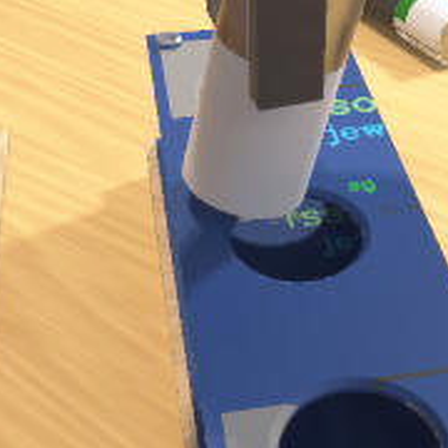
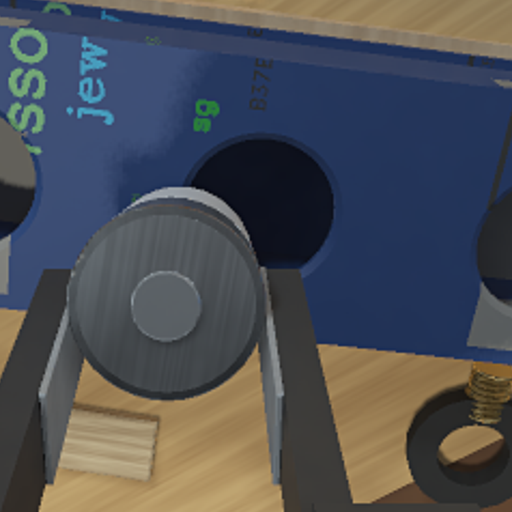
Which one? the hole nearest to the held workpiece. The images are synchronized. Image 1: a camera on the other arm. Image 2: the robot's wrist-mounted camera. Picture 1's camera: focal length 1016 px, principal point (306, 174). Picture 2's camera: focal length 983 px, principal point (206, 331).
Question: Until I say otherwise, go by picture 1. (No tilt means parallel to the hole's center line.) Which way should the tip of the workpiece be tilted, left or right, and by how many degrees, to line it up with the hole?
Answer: Right, 14 degrees
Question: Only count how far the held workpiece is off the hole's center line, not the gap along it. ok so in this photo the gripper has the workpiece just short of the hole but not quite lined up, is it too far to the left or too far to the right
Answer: too far to the left
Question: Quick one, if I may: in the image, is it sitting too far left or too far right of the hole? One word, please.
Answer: left
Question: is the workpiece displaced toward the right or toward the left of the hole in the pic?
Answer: toward the left
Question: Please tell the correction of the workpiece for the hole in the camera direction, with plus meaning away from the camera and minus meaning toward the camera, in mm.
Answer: -12 mm
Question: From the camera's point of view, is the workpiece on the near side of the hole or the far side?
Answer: The far side.
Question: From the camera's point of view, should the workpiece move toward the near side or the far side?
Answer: Toward the near side.
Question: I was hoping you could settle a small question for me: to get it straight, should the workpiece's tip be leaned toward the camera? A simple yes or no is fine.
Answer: No
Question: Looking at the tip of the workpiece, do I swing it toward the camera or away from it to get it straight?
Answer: Away
